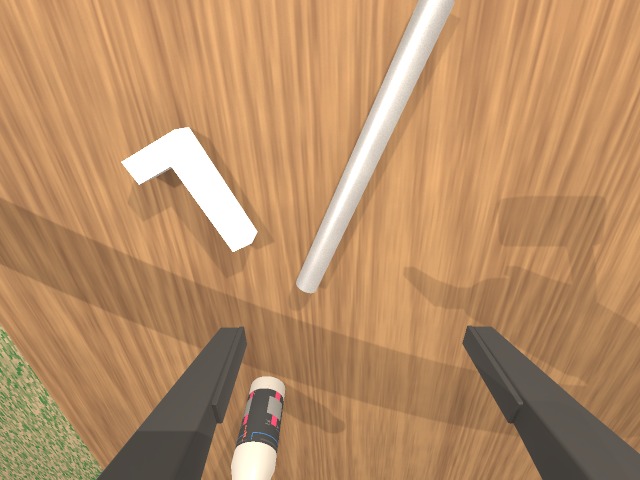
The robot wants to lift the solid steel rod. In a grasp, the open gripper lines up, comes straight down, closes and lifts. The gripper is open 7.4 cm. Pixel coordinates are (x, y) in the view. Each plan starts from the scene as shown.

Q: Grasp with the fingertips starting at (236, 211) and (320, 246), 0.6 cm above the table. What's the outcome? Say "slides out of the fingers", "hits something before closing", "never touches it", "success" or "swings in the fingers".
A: hits something before closing

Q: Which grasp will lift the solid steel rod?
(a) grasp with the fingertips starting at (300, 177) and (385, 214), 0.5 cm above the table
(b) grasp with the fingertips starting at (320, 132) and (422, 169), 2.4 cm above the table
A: (a)

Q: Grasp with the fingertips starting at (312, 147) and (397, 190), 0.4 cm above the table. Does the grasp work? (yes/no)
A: yes
